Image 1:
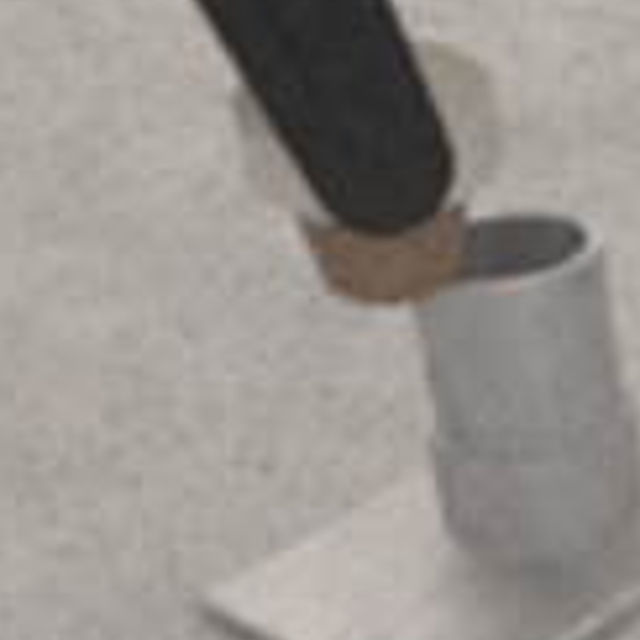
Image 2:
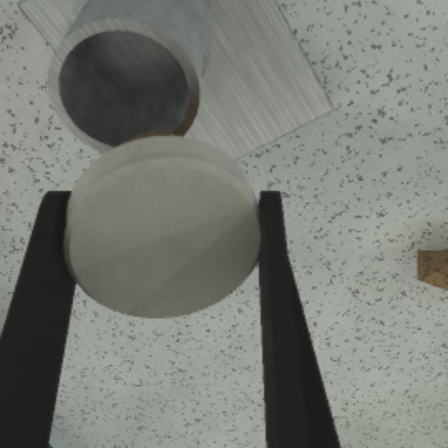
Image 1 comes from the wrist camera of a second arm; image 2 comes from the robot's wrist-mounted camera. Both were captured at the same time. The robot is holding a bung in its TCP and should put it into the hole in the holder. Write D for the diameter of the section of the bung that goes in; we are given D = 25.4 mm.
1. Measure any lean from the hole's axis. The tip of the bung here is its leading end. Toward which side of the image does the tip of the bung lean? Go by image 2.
Left
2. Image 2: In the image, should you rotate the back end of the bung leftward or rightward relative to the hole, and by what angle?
Leftward, 9°
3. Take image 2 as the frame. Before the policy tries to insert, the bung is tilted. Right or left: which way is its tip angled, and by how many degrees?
Left, 9 degrees
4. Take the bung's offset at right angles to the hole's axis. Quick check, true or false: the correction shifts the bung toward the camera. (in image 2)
True
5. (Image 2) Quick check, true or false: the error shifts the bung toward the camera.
False
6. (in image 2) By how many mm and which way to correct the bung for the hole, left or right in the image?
10 mm left
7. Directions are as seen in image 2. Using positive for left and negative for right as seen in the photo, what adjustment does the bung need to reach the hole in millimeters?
+10 mm
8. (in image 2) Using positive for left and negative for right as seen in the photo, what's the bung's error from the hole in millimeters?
-10 mm
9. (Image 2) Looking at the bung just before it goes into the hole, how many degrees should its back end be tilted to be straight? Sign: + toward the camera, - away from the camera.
-5°
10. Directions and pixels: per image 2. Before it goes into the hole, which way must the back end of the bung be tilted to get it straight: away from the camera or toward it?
The back end must be tilted 5° away from the camera.
